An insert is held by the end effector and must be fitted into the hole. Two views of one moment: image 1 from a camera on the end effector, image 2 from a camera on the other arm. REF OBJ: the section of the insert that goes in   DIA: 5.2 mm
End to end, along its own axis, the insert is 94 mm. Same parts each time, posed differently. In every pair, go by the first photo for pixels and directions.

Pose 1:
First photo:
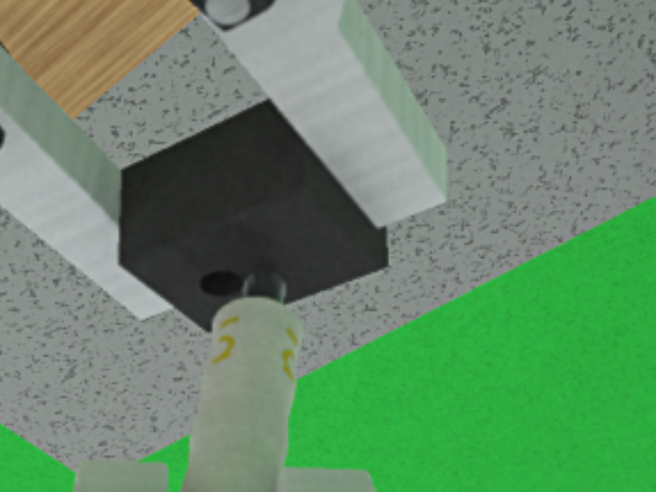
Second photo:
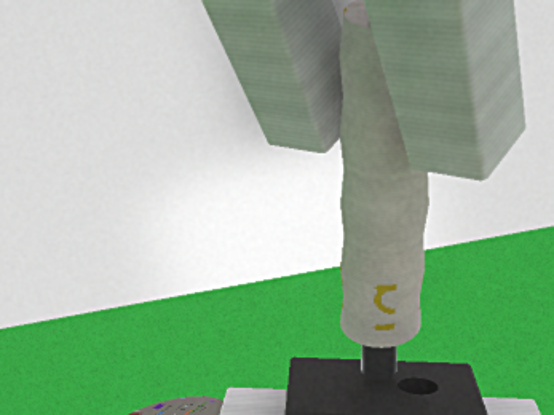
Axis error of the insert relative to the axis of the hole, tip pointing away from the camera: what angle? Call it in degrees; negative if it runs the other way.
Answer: 16.4

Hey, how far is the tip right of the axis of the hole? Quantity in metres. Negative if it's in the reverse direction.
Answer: 0.006

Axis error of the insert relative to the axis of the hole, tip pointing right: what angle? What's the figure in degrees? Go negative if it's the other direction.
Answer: 6.9

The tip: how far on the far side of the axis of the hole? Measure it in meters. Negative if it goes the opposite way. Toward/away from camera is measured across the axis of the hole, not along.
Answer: -0.002
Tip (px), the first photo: (264, 285)
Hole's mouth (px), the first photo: (221, 283)

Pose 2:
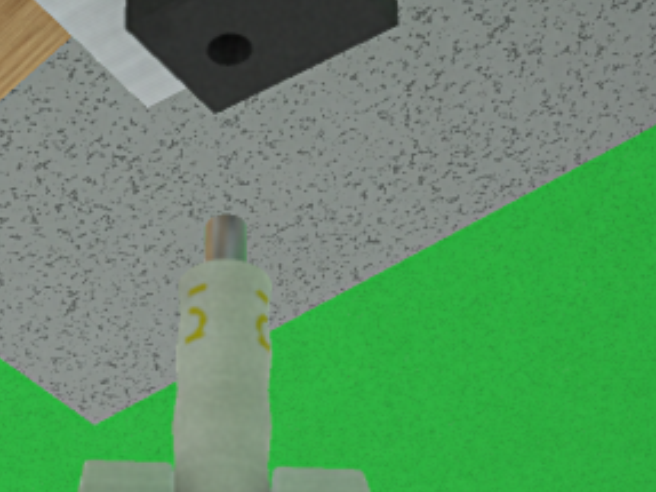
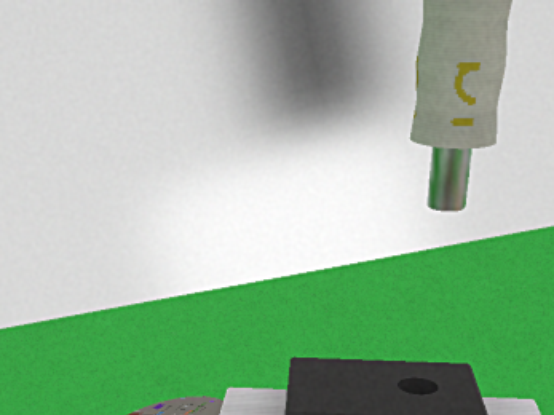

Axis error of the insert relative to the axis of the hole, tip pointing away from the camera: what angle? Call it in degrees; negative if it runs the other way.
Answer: 1.0

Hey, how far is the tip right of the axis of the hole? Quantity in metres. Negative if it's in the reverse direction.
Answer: 0.000

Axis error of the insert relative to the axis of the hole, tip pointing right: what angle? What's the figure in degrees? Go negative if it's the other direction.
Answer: 0.9

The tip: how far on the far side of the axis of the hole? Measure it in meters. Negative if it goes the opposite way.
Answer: 0.003
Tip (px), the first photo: (226, 226)
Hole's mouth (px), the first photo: (229, 49)

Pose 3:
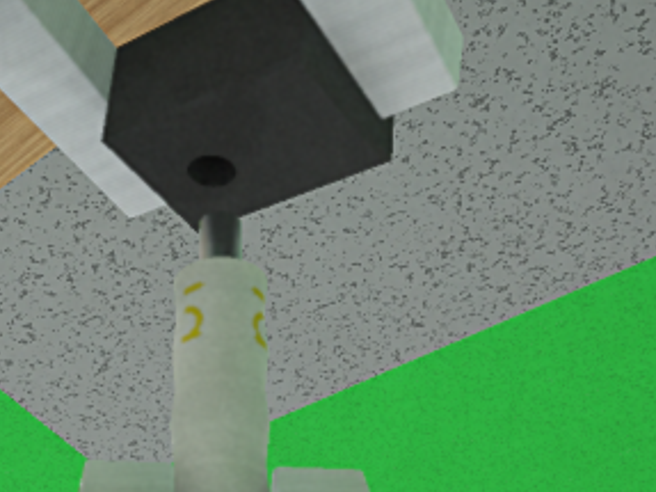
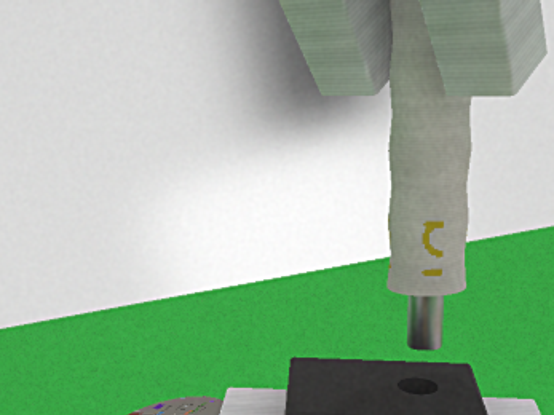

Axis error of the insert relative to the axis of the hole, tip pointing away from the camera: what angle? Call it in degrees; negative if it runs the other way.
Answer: -1.5

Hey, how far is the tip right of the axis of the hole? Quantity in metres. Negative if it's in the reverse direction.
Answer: 0.002

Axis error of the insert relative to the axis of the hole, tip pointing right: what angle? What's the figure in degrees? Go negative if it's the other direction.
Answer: -5.1

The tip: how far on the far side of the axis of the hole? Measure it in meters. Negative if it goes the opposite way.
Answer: 0.004
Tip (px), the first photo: (220, 223)
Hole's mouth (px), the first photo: (211, 171)

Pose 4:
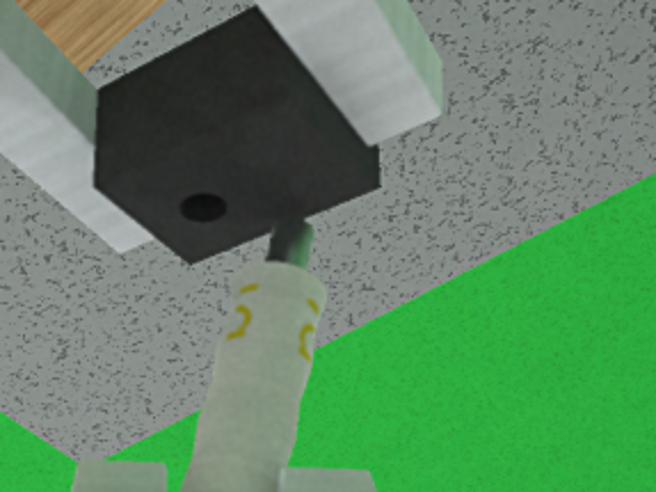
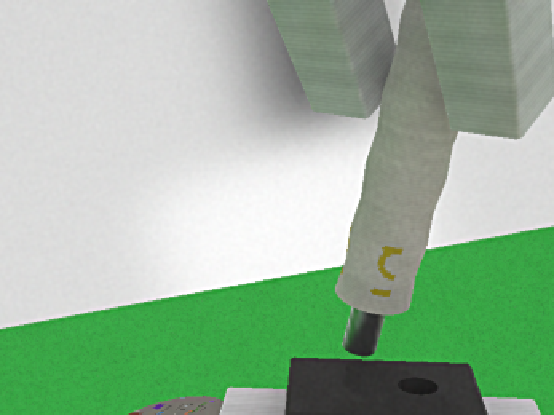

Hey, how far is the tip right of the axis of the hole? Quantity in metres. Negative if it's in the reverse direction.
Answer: 0.011

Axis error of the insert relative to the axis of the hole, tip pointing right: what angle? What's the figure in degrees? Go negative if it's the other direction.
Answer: 12.1
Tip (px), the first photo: (294, 230)
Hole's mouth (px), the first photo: (203, 208)
